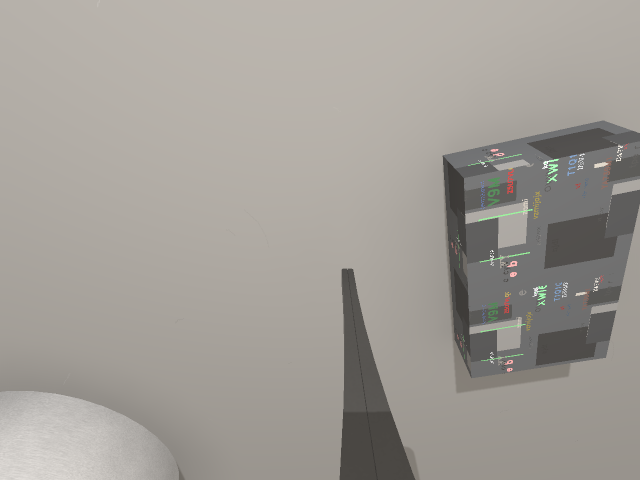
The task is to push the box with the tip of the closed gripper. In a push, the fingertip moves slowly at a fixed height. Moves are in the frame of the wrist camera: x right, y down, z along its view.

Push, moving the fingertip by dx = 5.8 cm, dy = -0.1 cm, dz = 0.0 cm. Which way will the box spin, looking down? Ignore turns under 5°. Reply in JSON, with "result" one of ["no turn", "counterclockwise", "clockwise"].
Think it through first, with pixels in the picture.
The push goes from [347, 273] to [498, 271].
In the picture, it goes mostly right.
The center of mass is at [530, 263]. Projected to the push's height, it's at [537, 271].
The push's line passes through the center of mass.
Pushing right, through the center of mass, slides it with almost no turn.
Answer: {"result": "no turn"}
